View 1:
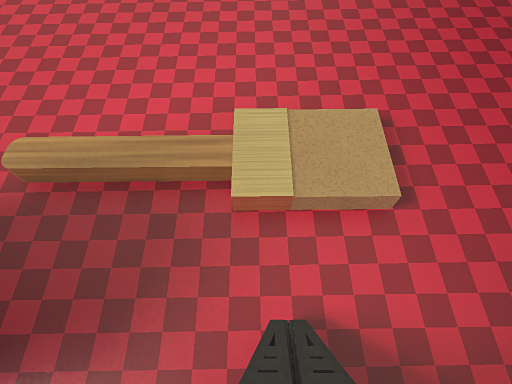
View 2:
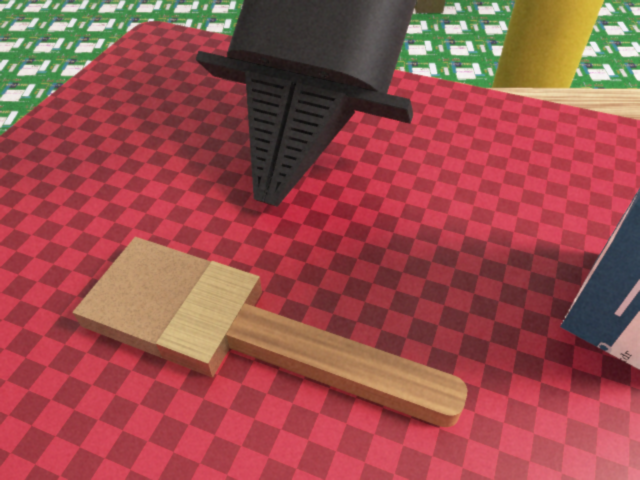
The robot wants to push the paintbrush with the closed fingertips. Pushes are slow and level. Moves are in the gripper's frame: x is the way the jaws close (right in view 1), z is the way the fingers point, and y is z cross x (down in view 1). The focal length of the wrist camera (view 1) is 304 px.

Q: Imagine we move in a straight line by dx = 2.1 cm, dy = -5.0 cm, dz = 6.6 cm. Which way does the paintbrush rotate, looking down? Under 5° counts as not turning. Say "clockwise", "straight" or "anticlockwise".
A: anticlockwise

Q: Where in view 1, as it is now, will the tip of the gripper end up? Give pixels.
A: (322, 139)
